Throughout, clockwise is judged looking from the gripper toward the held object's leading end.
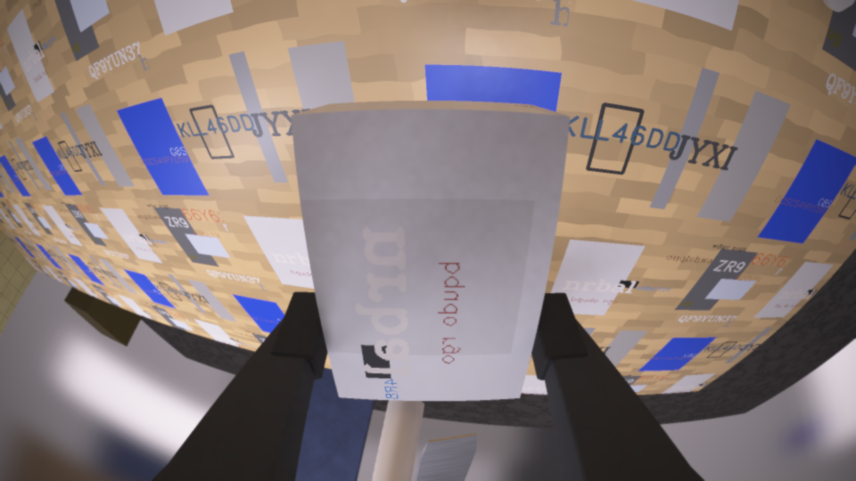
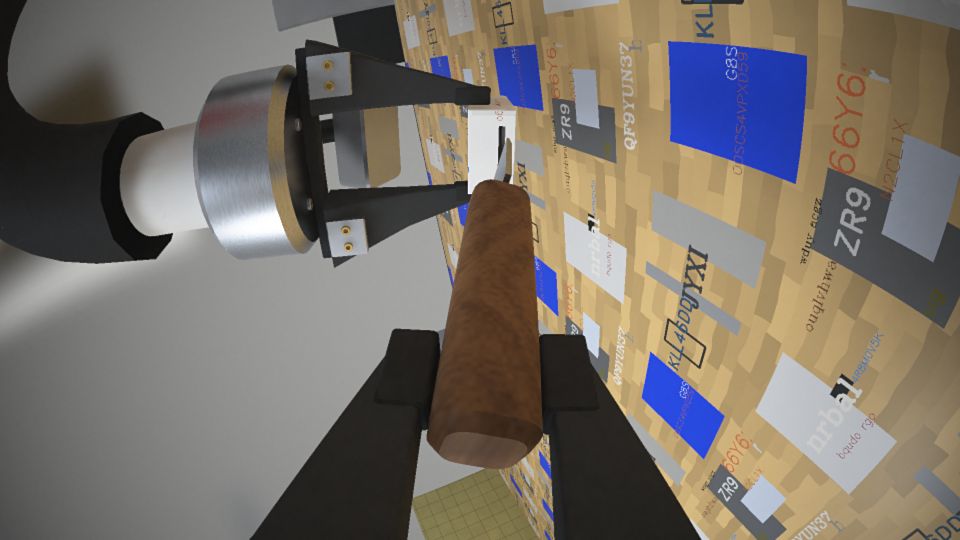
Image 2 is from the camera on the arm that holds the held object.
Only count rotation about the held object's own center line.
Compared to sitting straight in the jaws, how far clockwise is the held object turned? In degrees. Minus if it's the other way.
14
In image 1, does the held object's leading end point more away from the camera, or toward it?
Toward
